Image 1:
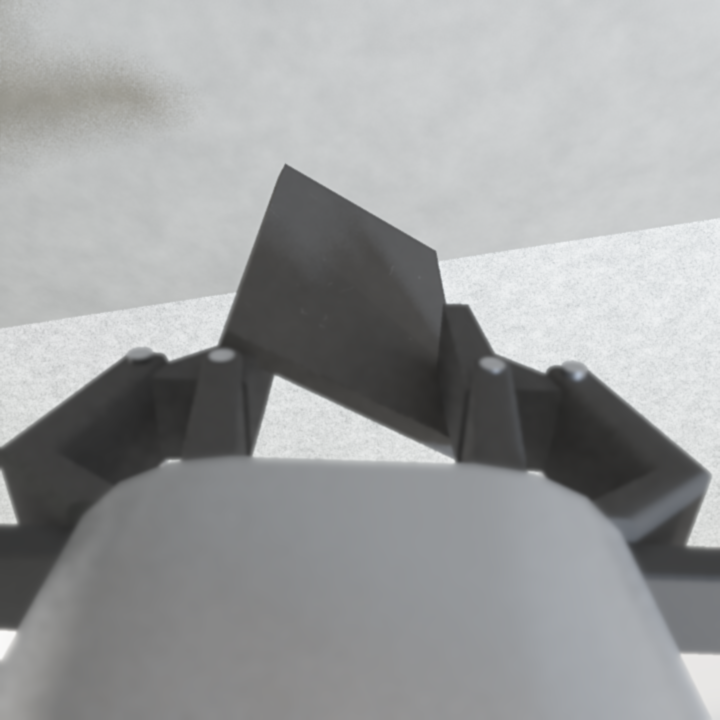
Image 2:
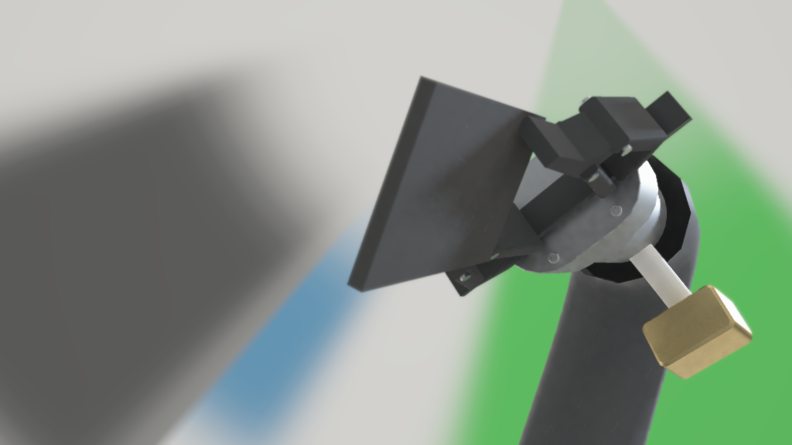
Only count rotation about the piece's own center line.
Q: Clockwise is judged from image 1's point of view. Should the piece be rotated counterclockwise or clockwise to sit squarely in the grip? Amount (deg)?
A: 29° counterclockwise

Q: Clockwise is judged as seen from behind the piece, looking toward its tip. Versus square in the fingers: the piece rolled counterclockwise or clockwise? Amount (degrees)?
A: 29° clockwise

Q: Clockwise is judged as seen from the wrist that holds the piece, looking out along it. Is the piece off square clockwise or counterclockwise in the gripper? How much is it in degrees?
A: 29° clockwise

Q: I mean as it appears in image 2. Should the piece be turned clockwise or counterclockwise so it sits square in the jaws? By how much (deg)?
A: 29° clockwise
